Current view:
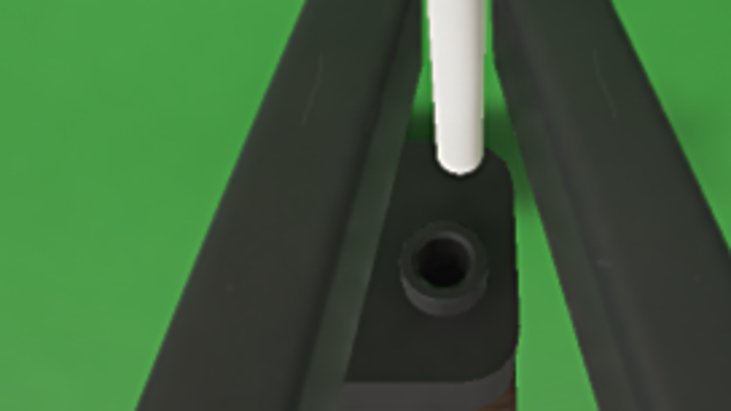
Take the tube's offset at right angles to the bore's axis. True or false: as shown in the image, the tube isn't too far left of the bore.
True
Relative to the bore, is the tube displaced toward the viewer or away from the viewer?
Away from the viewer
